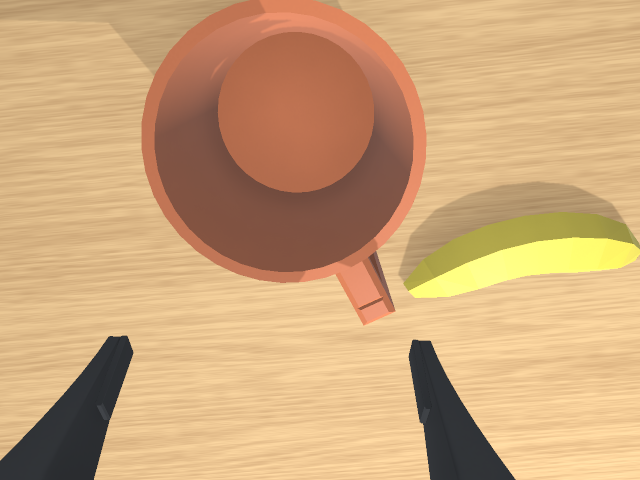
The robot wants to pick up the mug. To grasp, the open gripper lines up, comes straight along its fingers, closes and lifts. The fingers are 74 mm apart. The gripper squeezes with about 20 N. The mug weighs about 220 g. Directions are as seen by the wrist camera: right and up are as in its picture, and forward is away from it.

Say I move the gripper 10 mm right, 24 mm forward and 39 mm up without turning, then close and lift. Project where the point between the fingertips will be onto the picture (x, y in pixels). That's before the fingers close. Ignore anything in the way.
(312, 206)

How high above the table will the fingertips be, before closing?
79 mm

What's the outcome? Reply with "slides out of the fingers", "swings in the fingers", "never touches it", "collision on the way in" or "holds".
collision on the way in

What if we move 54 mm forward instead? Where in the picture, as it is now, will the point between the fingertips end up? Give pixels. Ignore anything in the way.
(285, 314)

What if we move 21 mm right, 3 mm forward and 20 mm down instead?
(350, 418)
